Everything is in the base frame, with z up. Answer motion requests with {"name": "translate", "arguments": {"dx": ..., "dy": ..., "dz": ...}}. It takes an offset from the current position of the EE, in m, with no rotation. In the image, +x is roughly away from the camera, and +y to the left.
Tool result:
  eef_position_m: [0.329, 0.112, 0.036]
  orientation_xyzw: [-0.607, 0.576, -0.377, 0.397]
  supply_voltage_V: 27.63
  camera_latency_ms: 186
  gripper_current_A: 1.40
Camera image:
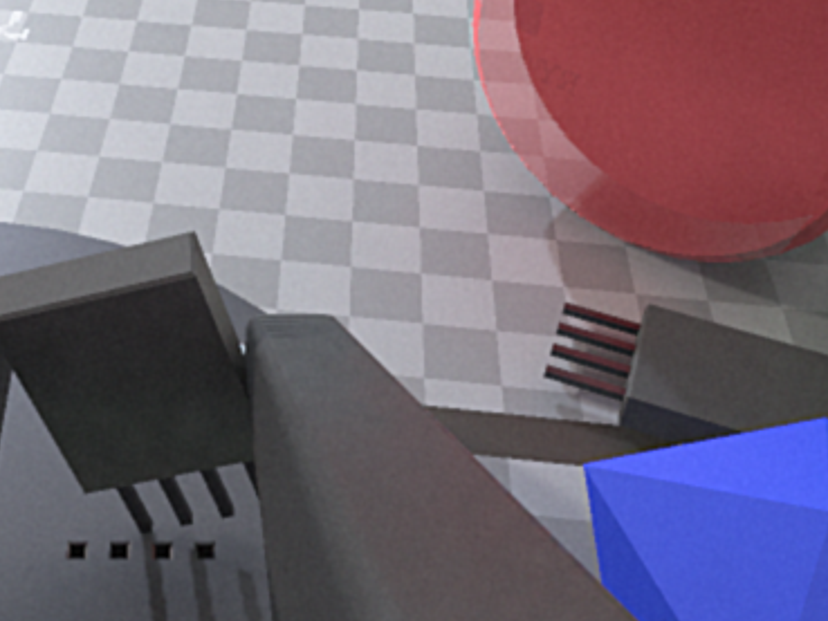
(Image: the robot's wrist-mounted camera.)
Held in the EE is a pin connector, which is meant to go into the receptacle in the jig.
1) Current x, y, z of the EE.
[0.329, 0.112, 0.036]
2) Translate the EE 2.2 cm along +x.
{"name": "translate", "arguments": {"dx": 0.022, "dy": 0.000, "dz": 0.000}}
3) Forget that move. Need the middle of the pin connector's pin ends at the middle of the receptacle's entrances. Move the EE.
{"name": "translate", "arguments": {"dx": -0.002, "dy": 0.005, "dz": -0.002}}
